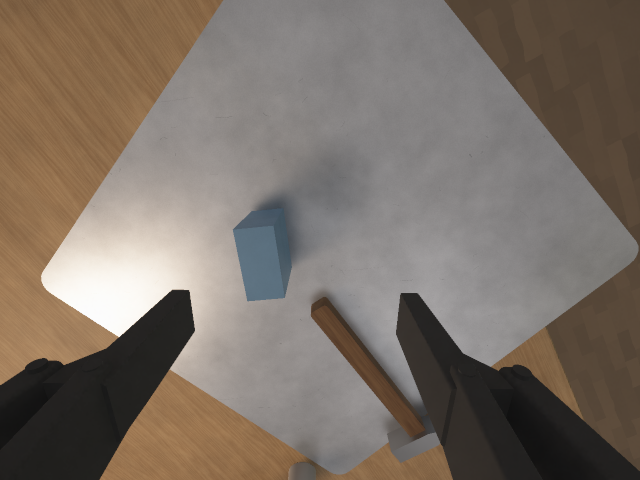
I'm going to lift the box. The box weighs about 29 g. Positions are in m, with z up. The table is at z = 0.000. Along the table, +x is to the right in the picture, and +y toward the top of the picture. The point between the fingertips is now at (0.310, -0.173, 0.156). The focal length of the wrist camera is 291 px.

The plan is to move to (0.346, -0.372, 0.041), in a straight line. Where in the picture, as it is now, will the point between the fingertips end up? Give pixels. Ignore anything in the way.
(343, 418)

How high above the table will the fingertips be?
0.041 m

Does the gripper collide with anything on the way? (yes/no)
no

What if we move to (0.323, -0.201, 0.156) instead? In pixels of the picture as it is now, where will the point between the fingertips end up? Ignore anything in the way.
(323, 363)
